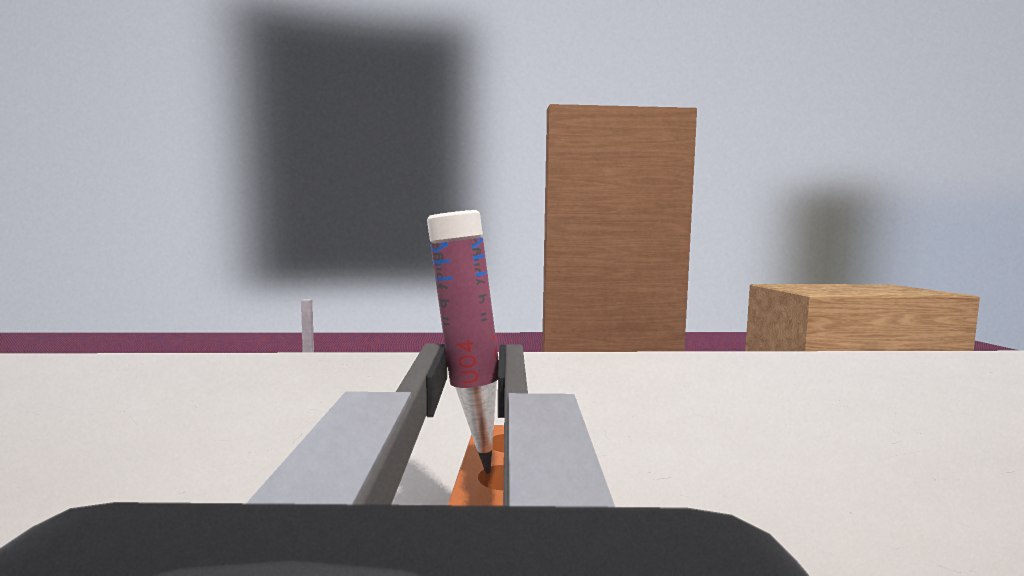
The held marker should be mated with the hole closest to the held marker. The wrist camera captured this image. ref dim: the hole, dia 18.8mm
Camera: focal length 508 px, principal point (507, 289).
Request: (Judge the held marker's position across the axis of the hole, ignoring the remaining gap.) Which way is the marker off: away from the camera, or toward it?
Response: toward
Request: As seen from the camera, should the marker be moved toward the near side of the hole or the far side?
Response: far
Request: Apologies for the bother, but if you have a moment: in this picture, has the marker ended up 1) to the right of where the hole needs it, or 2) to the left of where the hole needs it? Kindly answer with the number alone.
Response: 2
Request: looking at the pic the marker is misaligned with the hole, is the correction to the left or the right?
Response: to the right
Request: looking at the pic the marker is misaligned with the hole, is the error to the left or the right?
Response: to the left
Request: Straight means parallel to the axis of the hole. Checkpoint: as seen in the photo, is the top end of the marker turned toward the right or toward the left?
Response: left
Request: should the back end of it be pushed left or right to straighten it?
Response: right
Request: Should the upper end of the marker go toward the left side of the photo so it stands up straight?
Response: No
